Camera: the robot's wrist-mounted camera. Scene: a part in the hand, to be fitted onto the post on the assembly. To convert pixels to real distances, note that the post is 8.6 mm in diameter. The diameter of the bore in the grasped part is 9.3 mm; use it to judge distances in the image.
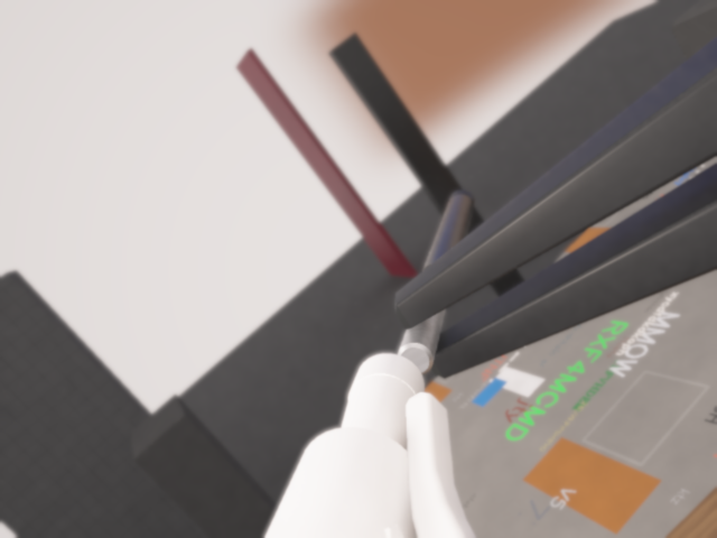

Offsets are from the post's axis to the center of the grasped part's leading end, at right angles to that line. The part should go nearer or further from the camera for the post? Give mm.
Further, 2.3 mm.

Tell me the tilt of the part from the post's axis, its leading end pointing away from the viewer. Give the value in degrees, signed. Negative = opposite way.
-1

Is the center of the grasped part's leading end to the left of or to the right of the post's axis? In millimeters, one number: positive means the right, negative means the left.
-3.5

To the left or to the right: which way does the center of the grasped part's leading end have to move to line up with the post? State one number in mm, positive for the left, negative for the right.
-3.5
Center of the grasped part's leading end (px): (390, 383)
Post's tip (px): (414, 360)
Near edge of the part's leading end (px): (399, 354)
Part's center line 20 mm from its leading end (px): (372, 440)
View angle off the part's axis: 32°
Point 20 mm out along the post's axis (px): (401, 405)
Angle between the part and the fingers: 14°
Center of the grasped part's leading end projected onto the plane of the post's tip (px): (403, 347)
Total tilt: 1°
